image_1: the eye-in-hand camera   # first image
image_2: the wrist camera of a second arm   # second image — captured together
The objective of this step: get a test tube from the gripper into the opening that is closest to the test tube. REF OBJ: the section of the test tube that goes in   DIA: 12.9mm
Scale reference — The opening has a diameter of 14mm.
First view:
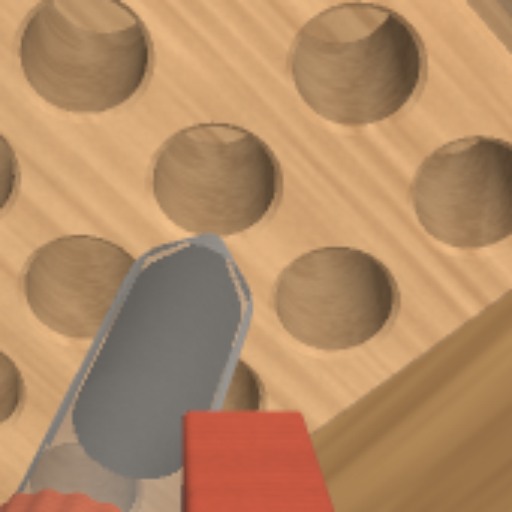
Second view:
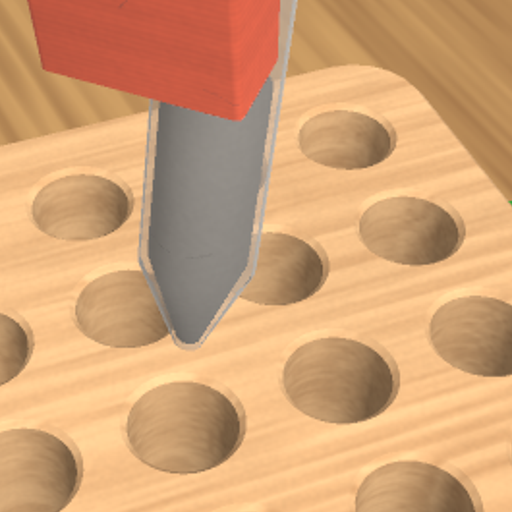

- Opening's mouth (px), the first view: (214, 186)
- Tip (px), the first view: (210, 246)
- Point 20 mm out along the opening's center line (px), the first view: (212, 274)
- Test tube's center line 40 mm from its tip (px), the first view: (114, 474)
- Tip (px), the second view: (187, 341)
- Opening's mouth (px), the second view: (183, 421)
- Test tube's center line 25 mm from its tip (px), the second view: (209, 153)
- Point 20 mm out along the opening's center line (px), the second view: (183, 312)
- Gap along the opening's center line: 15.1 mm
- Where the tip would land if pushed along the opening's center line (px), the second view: (187, 421)
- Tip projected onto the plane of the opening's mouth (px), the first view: (212, 182)
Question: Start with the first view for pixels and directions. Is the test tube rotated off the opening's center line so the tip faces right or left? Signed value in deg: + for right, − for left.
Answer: 10
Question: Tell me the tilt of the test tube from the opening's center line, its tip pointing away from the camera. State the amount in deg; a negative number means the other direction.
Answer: 1
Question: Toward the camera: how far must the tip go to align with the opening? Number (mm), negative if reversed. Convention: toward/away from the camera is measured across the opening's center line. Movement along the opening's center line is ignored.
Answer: -0.5
